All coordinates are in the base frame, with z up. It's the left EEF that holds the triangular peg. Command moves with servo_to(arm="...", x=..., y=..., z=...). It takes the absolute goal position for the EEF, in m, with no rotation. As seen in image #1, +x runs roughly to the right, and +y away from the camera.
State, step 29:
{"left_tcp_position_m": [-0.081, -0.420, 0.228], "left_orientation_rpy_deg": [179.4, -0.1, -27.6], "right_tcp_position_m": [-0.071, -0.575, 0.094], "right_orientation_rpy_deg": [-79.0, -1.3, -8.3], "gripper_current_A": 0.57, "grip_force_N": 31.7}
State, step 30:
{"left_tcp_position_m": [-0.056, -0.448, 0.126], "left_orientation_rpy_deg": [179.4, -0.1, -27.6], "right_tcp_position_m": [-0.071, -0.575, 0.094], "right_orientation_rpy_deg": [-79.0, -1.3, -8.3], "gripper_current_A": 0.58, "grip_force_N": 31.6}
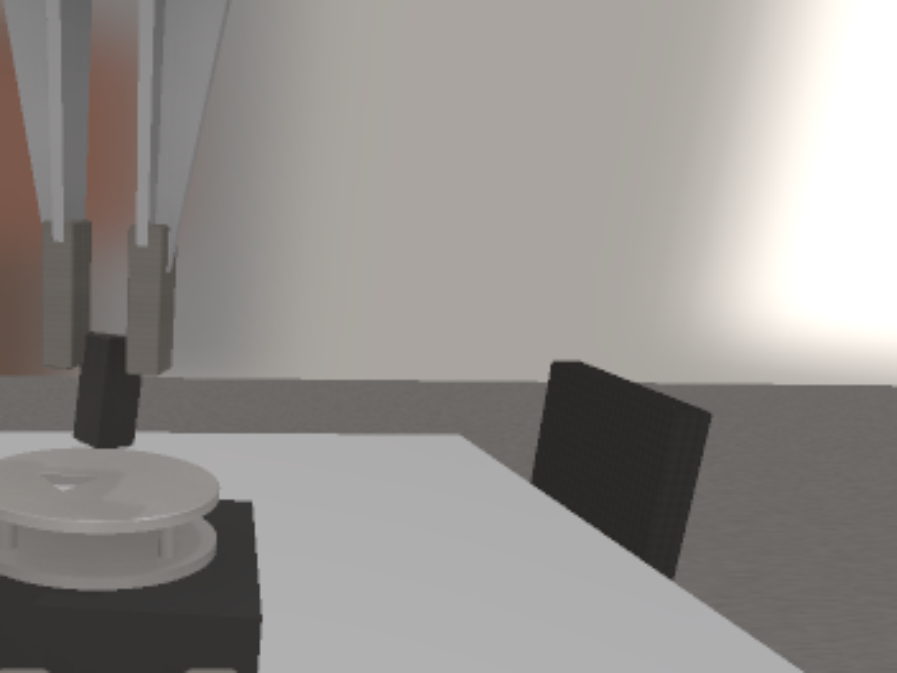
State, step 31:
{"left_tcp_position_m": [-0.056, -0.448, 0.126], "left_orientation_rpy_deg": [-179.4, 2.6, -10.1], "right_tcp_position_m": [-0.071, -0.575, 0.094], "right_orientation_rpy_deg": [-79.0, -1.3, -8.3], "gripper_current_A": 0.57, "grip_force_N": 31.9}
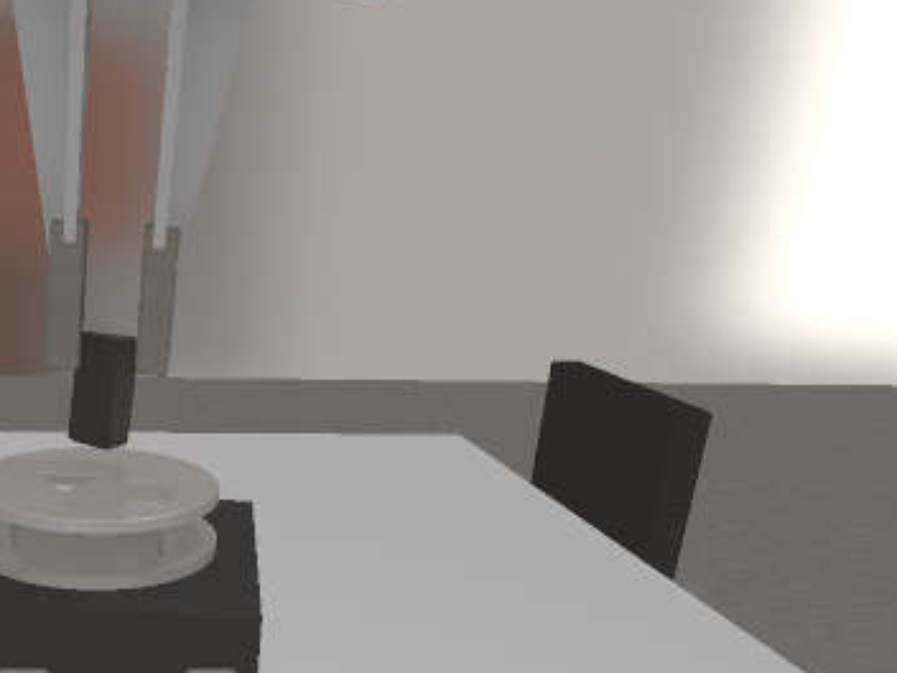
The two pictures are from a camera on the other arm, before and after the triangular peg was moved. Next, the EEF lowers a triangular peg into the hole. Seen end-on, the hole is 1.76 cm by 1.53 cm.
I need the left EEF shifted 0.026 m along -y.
servo_to(arm="left", x=-0.056, y=-0.474, z=0.126)
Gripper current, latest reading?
0.57 A
